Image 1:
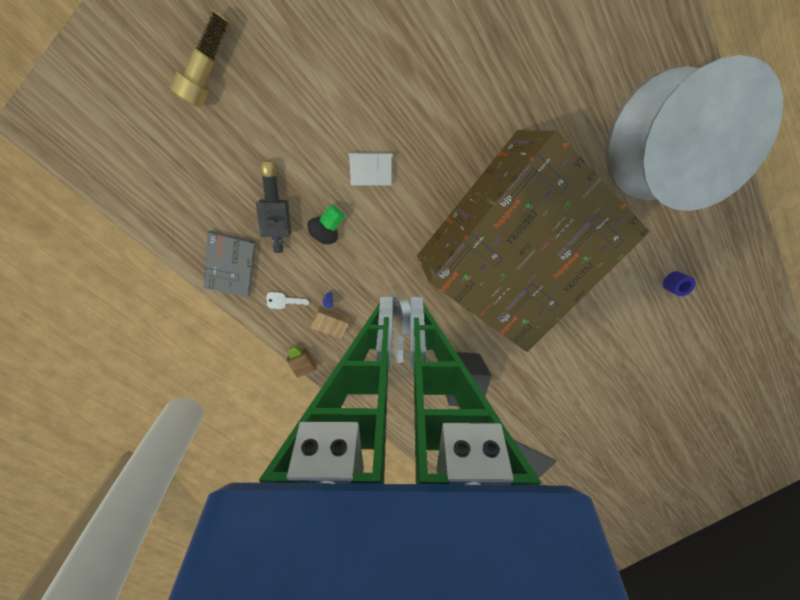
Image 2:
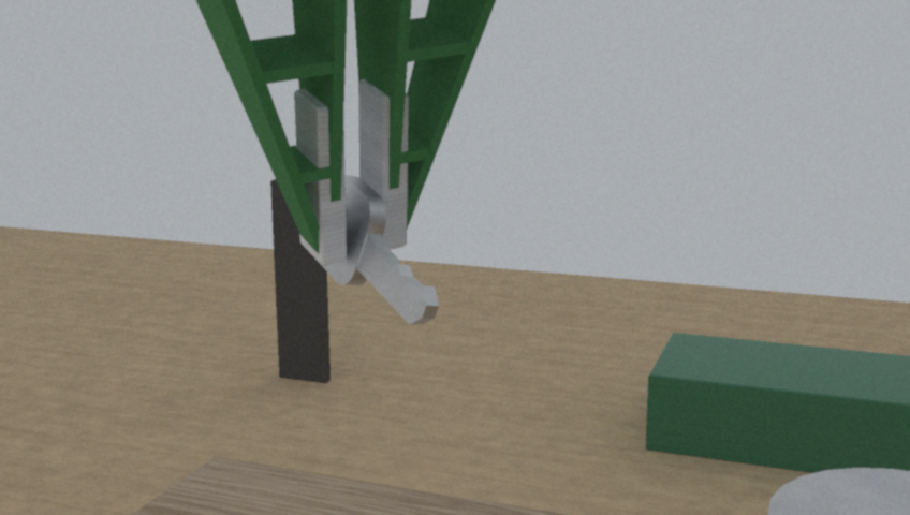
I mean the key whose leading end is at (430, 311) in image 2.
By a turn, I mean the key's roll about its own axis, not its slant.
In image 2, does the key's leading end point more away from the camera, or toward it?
Toward
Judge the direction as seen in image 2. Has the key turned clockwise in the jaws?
Yes
